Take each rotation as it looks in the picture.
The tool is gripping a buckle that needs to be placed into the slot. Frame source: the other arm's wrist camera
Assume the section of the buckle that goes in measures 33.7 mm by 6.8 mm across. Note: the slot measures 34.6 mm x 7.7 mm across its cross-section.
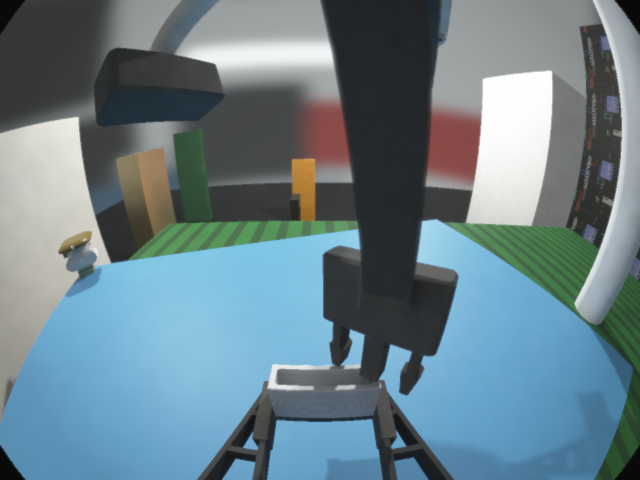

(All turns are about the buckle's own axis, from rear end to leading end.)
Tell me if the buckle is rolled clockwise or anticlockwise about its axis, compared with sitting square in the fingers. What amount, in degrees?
Clockwise, 13°
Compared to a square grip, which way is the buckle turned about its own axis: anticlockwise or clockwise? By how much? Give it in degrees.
Clockwise, 13°
